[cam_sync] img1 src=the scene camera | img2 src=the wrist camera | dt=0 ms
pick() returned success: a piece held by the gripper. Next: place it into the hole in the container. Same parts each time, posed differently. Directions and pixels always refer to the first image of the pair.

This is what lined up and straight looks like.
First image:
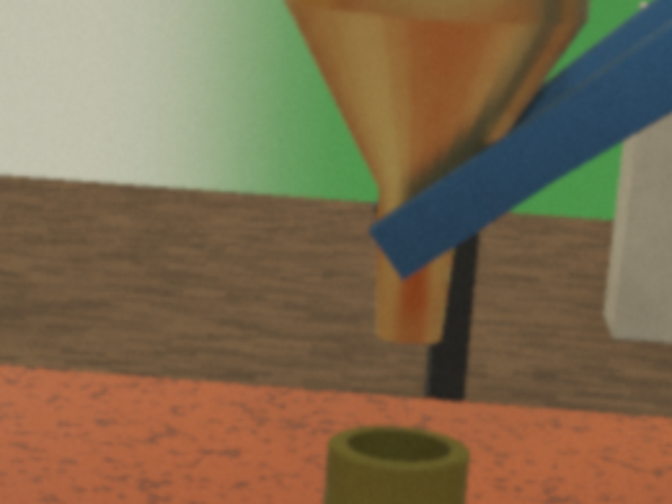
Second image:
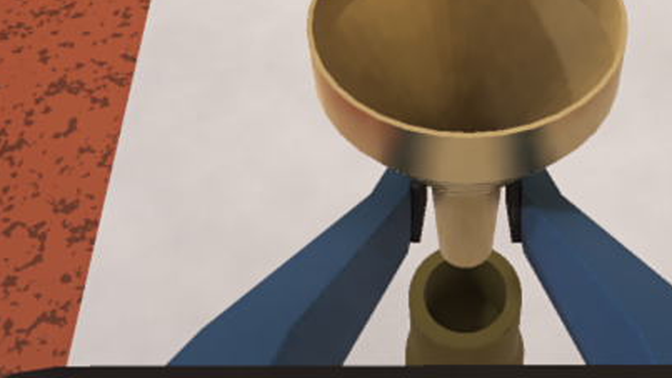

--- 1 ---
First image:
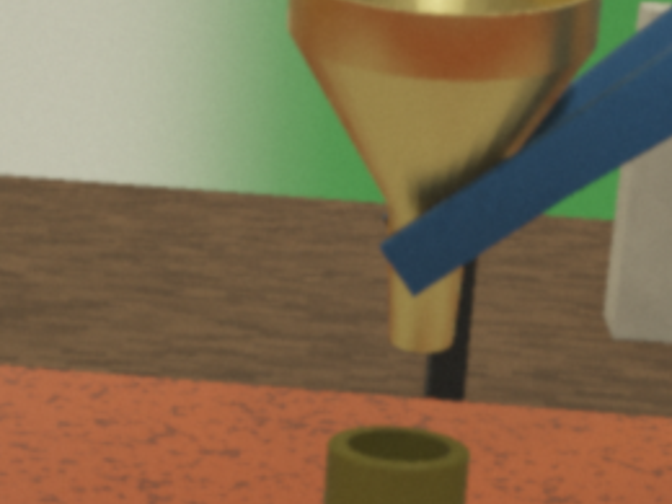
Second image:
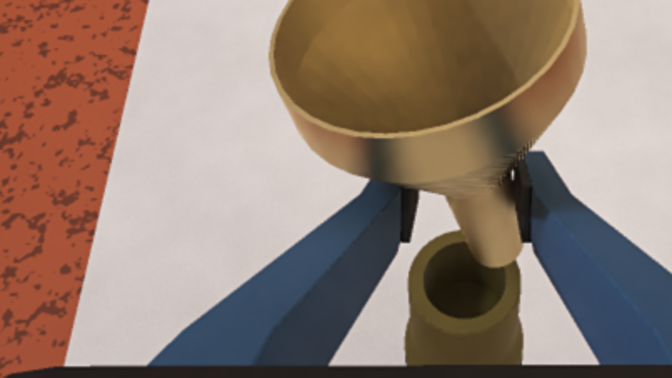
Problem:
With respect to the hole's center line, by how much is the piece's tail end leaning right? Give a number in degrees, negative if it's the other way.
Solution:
-1
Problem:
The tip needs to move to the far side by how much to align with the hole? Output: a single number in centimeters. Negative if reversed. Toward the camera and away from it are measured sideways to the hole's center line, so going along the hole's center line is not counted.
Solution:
-0.67
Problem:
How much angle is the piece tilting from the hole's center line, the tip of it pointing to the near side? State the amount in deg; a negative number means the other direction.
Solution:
-12
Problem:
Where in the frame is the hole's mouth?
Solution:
[398, 445]
